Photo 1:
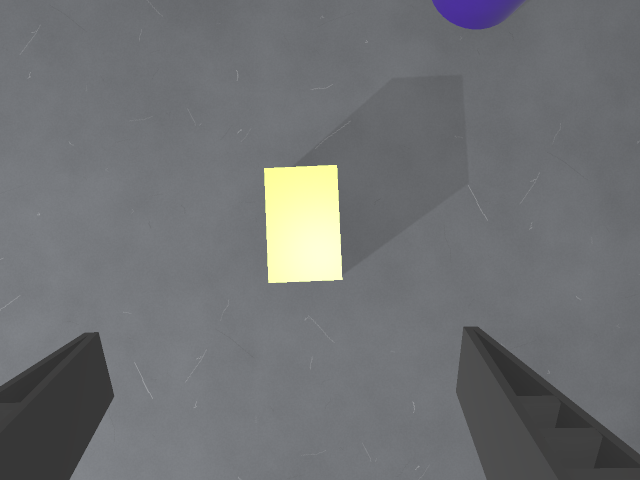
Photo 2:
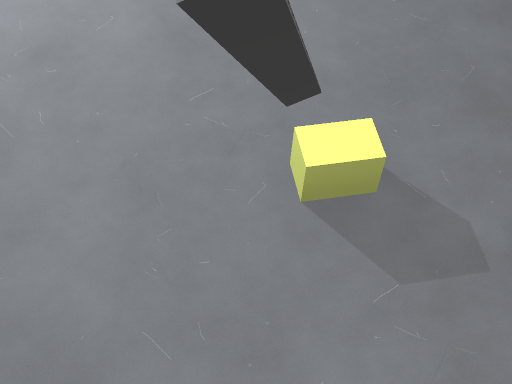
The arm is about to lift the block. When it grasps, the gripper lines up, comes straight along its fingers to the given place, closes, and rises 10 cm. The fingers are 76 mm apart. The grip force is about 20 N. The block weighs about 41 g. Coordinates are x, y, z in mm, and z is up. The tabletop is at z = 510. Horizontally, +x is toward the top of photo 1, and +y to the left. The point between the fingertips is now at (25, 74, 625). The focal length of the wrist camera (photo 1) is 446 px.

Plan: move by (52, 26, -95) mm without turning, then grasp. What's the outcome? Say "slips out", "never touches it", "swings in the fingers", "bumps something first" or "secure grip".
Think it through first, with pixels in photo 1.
Open fingertips: (157, 193) and (331, 189)
Their height above the table: 19 mm
Way in: a finger hits the block at (336, 223).
Answer: bumps something first

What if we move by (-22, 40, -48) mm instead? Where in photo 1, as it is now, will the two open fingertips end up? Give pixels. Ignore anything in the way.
(56, 400) and (291, 397)

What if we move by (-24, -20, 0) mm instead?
(195, 478) and (554, 474)

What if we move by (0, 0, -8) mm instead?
(124, 357) and (448, 352)

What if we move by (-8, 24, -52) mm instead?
(112, 352) and (339, 349)
